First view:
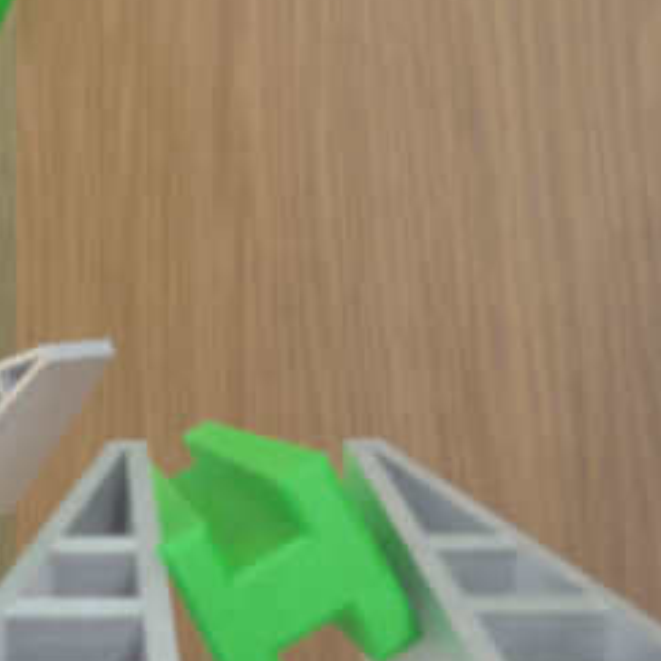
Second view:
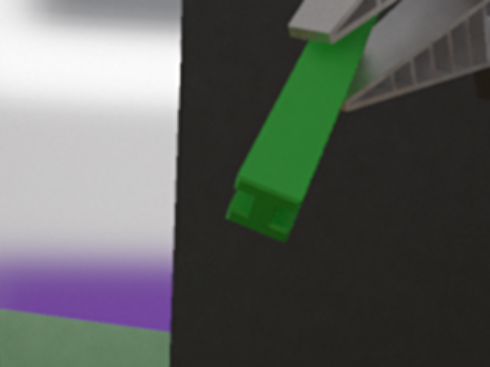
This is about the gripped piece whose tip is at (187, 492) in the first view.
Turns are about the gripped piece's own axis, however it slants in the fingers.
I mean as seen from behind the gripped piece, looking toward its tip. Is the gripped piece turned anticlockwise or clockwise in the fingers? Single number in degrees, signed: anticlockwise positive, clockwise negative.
28.0
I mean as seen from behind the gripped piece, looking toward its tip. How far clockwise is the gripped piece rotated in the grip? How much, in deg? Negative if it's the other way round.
-28.0
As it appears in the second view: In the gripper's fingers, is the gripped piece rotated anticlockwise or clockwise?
Clockwise
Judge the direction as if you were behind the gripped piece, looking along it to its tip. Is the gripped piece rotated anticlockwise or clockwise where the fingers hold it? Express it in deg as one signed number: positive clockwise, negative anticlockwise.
-28.0
